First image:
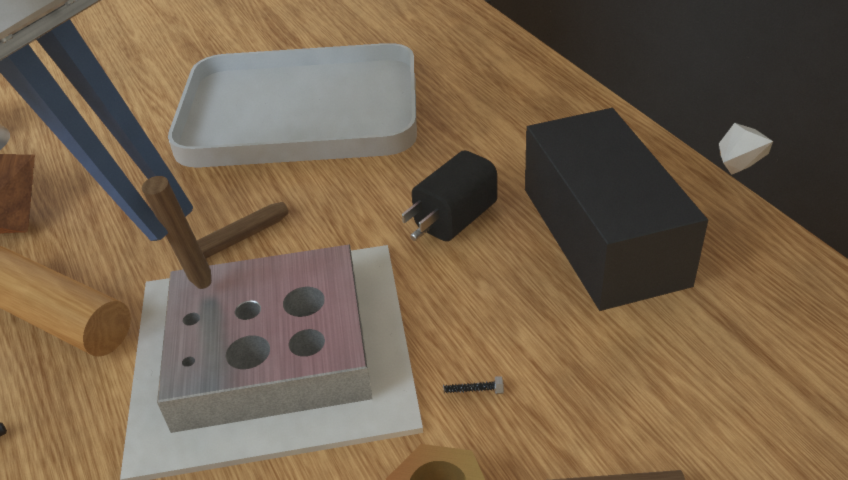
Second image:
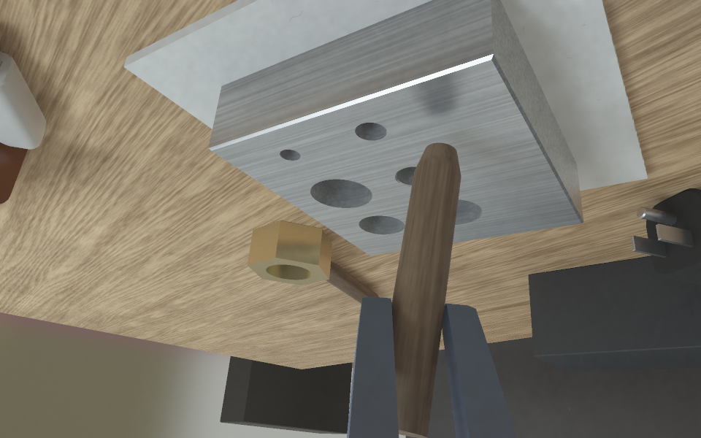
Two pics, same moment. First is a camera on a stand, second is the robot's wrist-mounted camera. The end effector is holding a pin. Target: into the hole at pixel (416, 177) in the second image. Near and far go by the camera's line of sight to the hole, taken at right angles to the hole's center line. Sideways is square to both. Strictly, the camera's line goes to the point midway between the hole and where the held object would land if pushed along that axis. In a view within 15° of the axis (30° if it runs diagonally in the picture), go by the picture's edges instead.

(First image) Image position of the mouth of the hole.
(247, 310)
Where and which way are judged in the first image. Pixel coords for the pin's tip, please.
(203, 282)
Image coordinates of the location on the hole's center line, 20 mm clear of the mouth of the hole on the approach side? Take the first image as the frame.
(239, 281)
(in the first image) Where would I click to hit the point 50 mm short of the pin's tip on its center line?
(169, 214)
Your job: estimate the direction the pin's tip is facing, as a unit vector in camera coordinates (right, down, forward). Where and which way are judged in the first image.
[0.11, 0.66, 0.75]
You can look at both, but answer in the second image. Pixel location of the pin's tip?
(441, 151)
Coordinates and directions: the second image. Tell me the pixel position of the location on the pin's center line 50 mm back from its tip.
(412, 342)
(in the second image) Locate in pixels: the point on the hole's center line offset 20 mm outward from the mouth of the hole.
(414, 236)
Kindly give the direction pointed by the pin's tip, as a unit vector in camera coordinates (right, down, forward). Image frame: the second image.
[0.20, -0.89, 0.41]
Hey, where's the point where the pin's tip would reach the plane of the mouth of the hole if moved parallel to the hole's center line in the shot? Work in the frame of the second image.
(441, 129)
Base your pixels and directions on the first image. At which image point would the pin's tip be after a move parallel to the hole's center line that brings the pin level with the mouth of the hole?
(207, 292)
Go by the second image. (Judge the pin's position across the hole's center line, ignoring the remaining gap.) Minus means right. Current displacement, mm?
-6.8 mm
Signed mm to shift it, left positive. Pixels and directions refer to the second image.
6.8 mm
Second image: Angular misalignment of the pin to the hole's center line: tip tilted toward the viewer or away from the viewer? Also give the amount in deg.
Away, 1°
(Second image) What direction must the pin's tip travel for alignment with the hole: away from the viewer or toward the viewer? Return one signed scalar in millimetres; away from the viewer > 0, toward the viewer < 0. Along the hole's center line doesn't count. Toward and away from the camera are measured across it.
26.1
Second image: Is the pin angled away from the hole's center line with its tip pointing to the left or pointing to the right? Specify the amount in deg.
Right, 7°
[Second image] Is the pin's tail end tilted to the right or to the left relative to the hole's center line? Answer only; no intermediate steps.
Left
